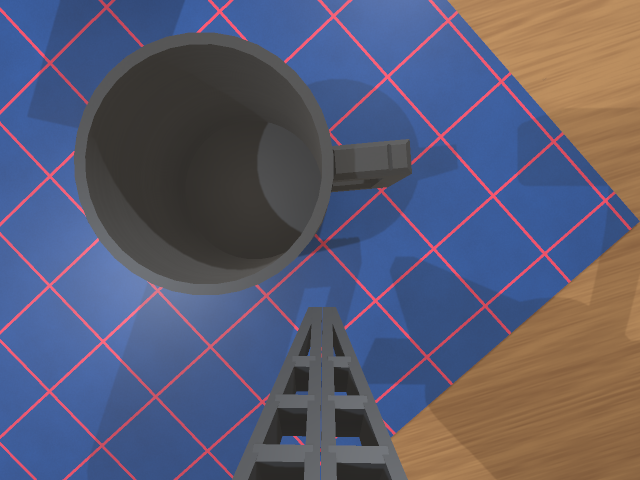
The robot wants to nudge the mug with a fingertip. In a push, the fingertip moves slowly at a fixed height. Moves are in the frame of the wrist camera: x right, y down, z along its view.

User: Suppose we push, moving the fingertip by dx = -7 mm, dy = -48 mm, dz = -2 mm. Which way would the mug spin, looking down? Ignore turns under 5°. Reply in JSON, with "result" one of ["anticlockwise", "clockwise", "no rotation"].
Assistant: {"result": "anticlockwise"}

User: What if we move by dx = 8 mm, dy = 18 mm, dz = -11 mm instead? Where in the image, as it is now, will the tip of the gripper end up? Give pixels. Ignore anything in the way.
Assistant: (349, 381)

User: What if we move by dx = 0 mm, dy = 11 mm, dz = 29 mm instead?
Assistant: (321, 324)

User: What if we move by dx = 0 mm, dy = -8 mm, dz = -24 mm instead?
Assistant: (321, 304)

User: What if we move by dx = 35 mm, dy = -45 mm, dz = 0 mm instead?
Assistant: (424, 182)
